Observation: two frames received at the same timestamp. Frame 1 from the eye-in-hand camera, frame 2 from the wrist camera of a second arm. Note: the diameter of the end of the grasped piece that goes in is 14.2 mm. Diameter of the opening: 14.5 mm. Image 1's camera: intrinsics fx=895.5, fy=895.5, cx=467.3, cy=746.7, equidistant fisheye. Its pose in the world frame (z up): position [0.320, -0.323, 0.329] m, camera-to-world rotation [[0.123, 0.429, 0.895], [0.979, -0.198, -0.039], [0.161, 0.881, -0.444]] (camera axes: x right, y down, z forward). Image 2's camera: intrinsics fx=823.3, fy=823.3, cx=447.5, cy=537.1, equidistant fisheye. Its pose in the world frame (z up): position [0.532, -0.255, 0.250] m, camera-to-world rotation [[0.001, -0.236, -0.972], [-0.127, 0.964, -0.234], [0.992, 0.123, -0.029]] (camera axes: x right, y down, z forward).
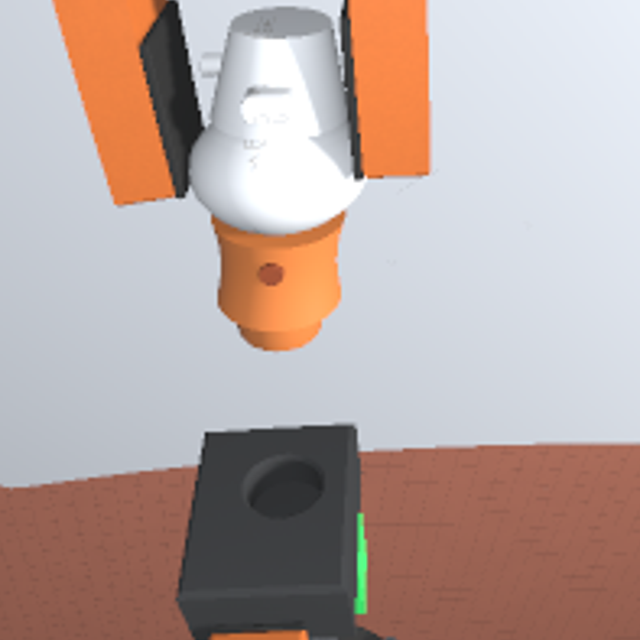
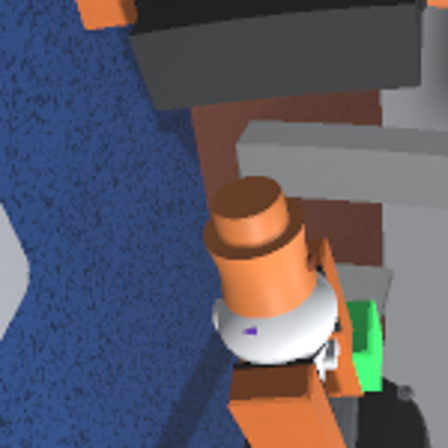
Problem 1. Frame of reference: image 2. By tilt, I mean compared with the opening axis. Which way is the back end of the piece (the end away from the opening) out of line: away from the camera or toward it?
Toward it
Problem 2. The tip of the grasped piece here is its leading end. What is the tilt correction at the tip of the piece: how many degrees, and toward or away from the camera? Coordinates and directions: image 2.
7° toward the camera
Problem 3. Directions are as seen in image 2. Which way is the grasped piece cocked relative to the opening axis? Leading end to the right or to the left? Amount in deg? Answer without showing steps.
2° right
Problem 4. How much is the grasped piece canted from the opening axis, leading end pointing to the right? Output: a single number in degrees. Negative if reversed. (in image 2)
2
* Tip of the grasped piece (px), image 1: [279, 326]
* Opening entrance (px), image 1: [283, 485]
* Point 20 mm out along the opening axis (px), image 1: [266, 410]
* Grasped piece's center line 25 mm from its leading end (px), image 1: [278, 204]
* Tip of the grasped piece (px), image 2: [245, 196]
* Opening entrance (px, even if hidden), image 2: [271, 56]
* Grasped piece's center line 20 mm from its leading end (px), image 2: [265, 271]
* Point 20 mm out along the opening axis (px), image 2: [292, 143]
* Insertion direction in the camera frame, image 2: [-0.03, -0.37, -0.93]
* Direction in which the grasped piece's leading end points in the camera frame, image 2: [-0.04, -0.48, -0.88]
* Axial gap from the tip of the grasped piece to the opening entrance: 30.0 mm
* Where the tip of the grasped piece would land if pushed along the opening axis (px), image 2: [206, 72]
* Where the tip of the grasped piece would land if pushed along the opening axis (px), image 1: [301, 444]
